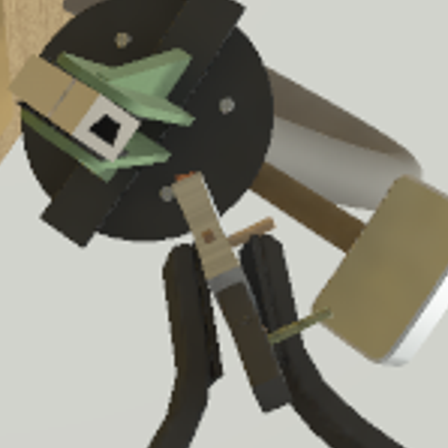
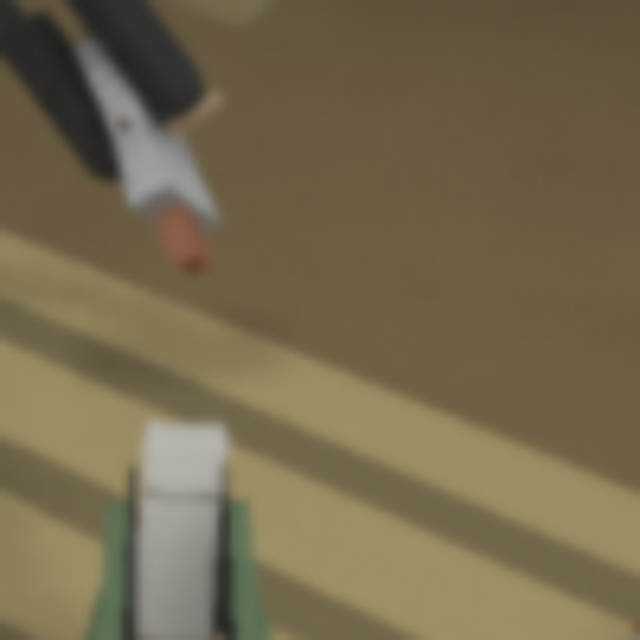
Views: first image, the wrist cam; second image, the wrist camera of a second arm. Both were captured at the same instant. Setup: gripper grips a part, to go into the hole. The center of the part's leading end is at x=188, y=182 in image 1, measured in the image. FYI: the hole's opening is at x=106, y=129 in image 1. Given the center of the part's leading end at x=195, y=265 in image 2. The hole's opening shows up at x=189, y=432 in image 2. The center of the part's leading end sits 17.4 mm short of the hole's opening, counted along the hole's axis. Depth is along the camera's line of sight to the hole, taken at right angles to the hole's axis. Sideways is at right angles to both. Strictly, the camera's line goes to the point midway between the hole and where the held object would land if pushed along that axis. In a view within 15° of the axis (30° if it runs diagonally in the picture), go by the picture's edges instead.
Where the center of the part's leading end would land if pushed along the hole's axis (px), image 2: x=184, y=425
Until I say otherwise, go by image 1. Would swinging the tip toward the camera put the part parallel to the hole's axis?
Yes
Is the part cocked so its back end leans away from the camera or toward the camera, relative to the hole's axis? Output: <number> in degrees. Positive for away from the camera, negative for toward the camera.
-12
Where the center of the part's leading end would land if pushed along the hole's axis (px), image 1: x=125, y=142
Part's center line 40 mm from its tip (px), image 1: x=264, y=372
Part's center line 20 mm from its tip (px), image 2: x=140, y=111
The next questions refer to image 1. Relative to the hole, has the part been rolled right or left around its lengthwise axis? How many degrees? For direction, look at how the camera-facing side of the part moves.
Can't tell exactly from this view: probably between 3 degrees left and 27 degrees right. A closer look or another angle would help.
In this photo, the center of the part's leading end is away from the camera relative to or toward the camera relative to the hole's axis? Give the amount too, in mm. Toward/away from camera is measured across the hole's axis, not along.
Away, 5.5 mm
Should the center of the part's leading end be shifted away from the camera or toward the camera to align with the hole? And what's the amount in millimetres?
Toward, 5.5 mm
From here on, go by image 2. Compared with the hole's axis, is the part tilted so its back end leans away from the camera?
Yes
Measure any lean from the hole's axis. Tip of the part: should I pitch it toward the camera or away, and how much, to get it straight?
Away, 14°
